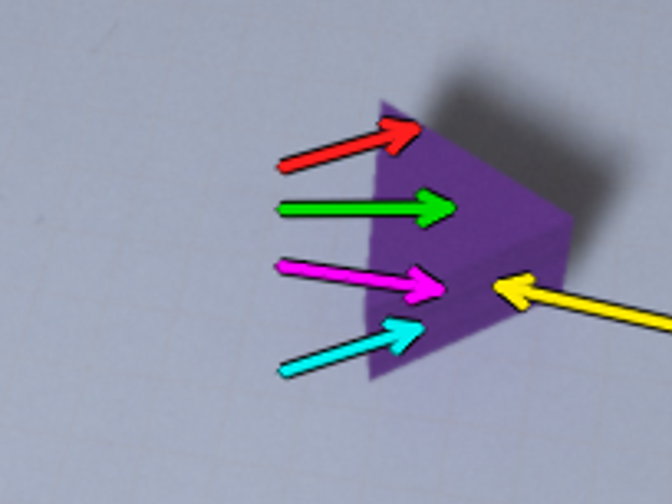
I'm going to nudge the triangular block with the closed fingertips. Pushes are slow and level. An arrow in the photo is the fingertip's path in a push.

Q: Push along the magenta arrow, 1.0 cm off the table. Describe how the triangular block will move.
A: It slides, and turns counterclockwise by about 30° (seen from above).
